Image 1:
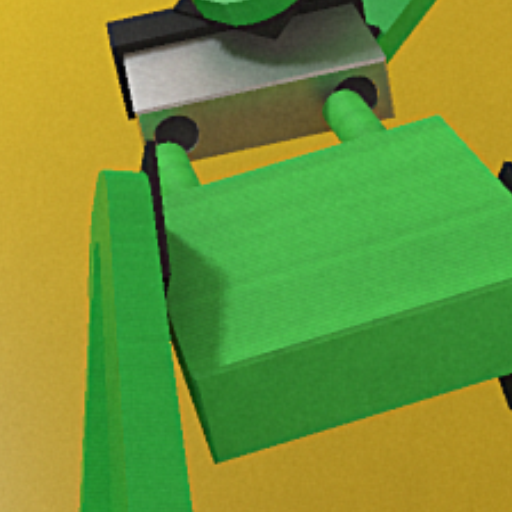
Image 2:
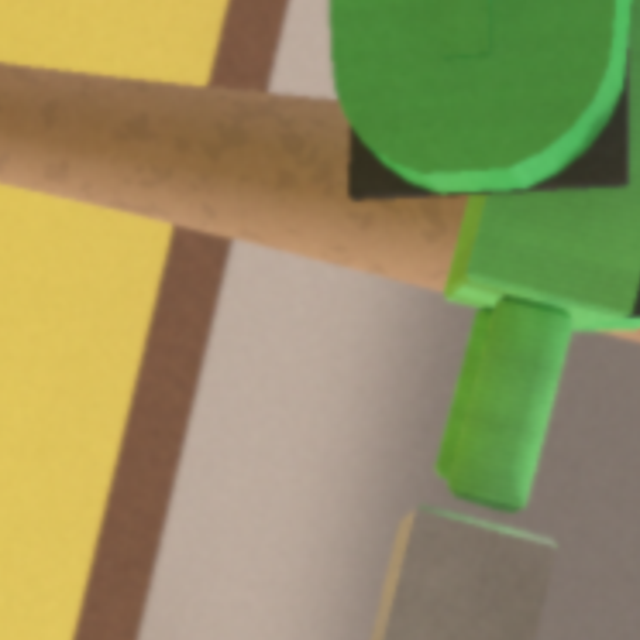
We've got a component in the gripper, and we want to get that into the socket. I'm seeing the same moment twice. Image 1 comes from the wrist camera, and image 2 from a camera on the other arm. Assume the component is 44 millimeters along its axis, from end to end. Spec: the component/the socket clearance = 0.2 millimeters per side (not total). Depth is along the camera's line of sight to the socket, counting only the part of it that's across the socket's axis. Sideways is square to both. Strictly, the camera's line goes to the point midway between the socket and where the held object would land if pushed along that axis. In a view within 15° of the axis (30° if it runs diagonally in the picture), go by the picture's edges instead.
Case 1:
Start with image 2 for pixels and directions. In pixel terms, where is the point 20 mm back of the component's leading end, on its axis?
[539, 246]
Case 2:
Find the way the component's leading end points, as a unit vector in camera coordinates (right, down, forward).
[-0.26, 0.97, -0.02]
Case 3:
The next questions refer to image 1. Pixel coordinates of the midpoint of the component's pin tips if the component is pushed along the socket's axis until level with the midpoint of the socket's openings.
[249, 121]
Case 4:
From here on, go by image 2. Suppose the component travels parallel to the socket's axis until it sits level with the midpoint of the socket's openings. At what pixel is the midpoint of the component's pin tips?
[465, 527]
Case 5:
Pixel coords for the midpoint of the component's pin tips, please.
[473, 493]
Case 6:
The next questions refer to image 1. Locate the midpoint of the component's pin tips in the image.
[253, 132]
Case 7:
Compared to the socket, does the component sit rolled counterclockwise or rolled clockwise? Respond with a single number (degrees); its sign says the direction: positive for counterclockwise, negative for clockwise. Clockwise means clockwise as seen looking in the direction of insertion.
+1
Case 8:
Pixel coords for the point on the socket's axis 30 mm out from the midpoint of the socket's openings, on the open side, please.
[323, 263]
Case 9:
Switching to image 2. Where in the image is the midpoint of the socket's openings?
[470, 528]
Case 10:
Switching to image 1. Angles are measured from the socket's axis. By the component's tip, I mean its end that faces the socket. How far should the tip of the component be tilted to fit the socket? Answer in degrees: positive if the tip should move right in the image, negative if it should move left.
+6°
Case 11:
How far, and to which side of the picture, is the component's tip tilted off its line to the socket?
6° to the left
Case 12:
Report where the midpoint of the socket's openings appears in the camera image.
[265, 116]
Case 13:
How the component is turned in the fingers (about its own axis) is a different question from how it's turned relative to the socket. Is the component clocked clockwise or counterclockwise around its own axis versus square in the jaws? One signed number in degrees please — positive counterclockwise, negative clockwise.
+19
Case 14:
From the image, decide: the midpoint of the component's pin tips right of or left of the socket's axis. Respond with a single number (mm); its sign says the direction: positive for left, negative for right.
+2.2
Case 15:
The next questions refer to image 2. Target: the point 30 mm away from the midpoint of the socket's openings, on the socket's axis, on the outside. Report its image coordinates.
[560, 156]
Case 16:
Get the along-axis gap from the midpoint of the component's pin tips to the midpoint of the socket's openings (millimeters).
2.7 mm
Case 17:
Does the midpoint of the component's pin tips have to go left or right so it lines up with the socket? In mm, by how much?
Right, 0.4 mm
